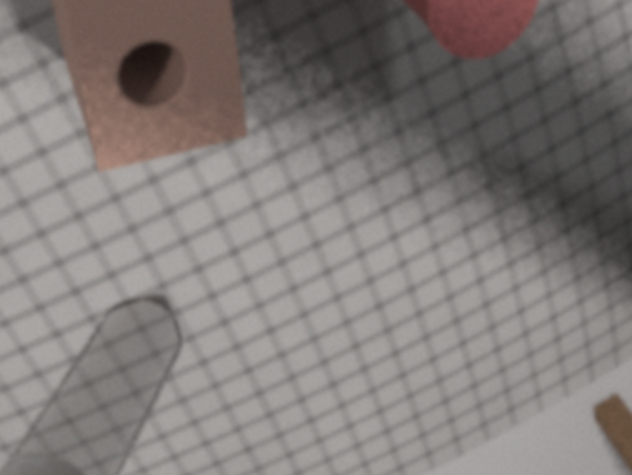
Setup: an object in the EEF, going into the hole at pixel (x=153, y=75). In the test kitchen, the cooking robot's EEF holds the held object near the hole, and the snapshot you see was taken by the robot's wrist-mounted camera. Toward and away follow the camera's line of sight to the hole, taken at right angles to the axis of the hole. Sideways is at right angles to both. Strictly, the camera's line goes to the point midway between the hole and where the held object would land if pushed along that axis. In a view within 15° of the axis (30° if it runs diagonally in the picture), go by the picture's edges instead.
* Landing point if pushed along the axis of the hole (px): (111, 154)
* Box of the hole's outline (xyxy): [118, 42, 187, 107]
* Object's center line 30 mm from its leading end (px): (87, 429)
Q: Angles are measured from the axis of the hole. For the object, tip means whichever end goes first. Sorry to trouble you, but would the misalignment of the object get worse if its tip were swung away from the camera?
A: Yes
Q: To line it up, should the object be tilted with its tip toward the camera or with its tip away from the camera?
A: Tilt it 17° with its tip toward the camera.
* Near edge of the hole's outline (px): (141, 45)
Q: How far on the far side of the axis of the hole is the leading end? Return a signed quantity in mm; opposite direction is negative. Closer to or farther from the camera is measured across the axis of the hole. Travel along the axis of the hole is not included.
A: +10.5
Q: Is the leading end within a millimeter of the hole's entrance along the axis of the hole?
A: No
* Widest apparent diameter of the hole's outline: 70 px
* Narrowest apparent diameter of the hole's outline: 63 px
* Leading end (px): (160, 302)
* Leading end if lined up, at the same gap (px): (216, 208)
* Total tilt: 27°
